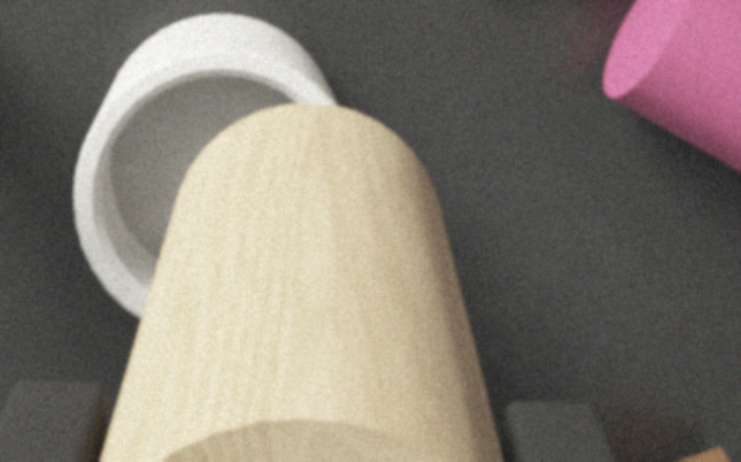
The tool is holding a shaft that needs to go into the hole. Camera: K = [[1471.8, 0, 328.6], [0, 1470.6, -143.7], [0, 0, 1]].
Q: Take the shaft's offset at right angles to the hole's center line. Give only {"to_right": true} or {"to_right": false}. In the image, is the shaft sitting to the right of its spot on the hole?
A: {"to_right": true}
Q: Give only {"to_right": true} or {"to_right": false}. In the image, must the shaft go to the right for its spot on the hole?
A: {"to_right": false}
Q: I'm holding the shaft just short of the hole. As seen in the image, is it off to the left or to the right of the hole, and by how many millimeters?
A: To the right, 10.1 mm
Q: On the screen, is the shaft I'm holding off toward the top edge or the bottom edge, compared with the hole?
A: top
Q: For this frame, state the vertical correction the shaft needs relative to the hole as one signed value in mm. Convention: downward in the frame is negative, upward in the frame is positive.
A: -1.7 mm
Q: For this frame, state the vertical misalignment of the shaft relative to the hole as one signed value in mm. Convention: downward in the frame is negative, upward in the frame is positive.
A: +1.7 mm
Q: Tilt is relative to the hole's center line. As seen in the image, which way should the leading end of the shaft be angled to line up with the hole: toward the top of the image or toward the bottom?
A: bottom
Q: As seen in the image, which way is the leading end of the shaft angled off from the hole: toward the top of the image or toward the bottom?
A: top
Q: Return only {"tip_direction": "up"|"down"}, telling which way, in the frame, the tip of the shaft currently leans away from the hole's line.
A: {"tip_direction": "up"}
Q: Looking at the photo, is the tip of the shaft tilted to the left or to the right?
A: To the right.
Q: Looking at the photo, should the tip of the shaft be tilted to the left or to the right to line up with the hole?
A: To the left.
